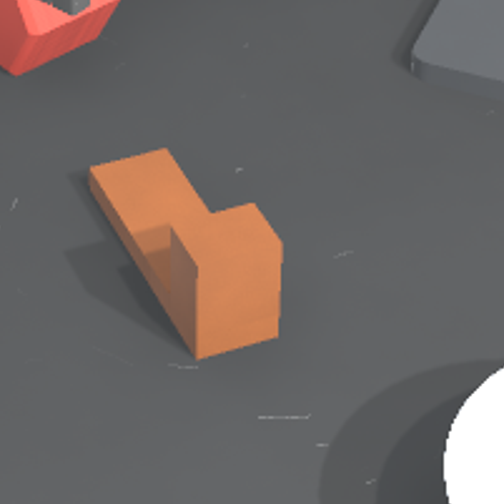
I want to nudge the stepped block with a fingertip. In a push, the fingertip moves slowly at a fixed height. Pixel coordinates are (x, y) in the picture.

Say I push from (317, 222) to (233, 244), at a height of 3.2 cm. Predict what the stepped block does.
It slides, and turns clockwise by about 15° (seen from above).
